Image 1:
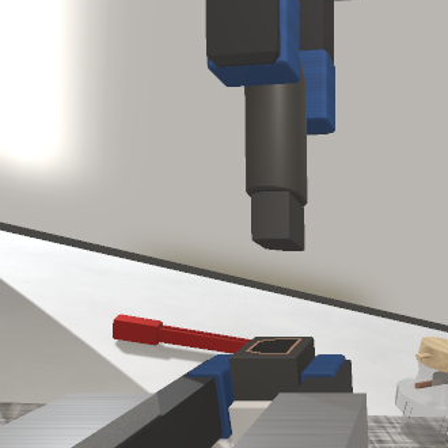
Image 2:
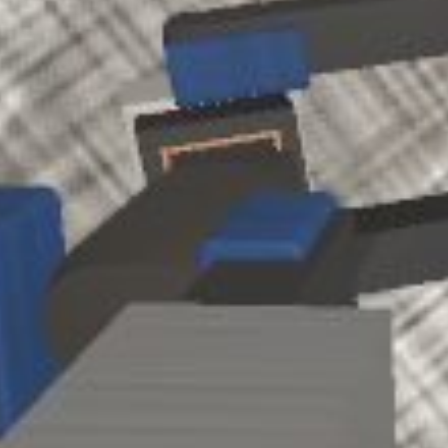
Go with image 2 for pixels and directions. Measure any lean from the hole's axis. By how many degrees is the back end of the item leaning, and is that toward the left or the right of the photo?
17°, toward the left.

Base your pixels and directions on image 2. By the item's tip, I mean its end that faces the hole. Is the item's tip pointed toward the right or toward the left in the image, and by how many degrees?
Toward the right, 17°

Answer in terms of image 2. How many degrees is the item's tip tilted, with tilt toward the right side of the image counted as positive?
17°

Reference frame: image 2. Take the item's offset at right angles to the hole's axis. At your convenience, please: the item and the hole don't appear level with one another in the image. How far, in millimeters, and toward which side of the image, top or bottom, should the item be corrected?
Toward the bottom, 4.8 mm
